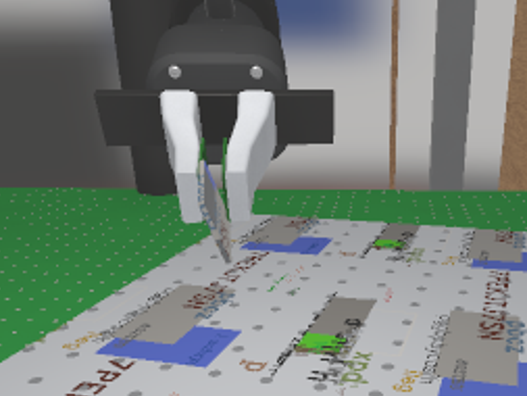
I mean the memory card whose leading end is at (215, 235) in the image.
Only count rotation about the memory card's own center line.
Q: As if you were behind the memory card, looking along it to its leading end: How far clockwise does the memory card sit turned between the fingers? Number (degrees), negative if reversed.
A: 16
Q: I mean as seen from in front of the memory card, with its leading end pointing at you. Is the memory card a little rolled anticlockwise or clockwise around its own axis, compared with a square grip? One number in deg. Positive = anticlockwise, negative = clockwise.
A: 16
